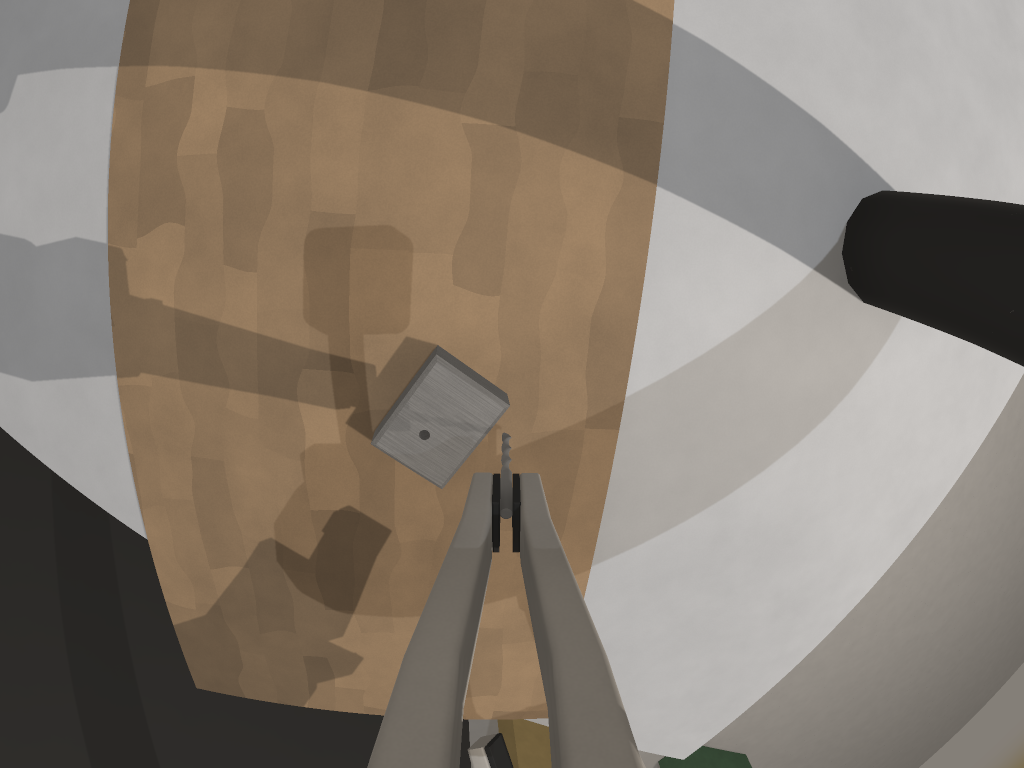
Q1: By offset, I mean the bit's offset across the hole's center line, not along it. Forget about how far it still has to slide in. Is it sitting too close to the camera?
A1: No

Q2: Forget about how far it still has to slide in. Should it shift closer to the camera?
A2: Yes

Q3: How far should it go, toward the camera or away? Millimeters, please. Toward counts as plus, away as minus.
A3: +1.4 mm

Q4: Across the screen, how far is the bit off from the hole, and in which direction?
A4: 36.0 mm to the right

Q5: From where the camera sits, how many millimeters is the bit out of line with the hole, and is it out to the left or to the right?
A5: 36.0 mm, to the right

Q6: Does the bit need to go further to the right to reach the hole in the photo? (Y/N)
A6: N

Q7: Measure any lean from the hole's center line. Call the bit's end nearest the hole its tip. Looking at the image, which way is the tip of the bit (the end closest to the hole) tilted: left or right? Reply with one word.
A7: right

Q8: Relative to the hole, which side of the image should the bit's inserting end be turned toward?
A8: Left

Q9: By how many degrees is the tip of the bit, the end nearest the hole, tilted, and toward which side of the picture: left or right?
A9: 5° to the right
